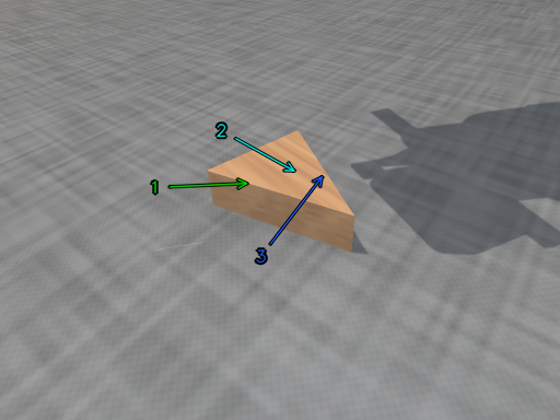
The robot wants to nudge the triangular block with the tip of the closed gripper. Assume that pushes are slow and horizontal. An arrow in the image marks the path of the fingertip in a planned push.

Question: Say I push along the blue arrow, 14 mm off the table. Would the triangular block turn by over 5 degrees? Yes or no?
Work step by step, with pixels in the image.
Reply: The push goes from [270, 244] to [321, 177].
In the image, it goes mostly up.
The center of mass is at [284, 185]. Projected to the push's height, it's at [284, 176].
The push's line passes right of the center of mass.
Pushing up, right of the center of mass, turns it counterclockwise.
Answer: Yes
